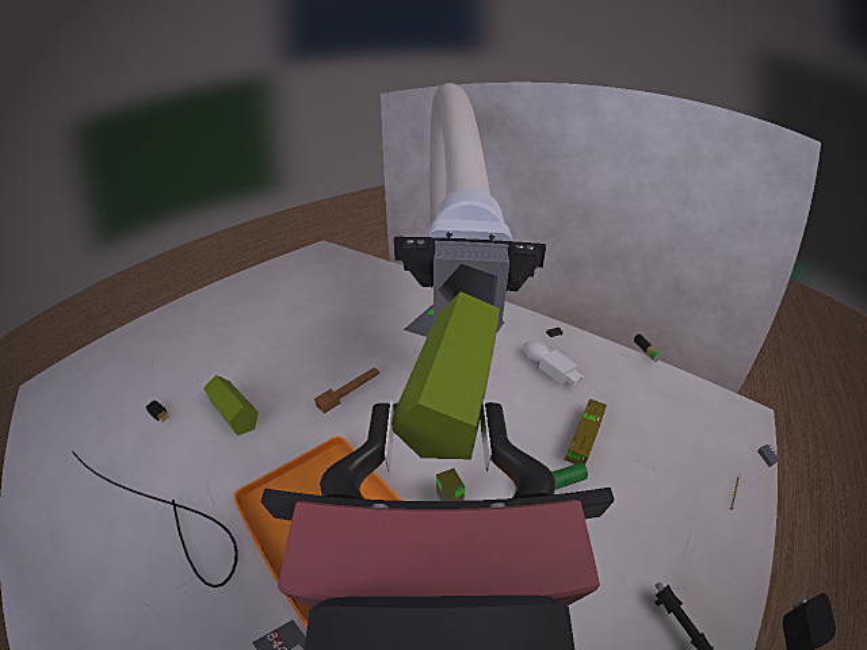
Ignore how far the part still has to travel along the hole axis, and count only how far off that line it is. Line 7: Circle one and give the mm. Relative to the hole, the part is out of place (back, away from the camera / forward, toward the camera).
Forward, toward the camera, 7.5 mm

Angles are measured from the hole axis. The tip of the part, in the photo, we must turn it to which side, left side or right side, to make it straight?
left

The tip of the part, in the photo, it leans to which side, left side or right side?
right

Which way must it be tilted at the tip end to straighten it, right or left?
left
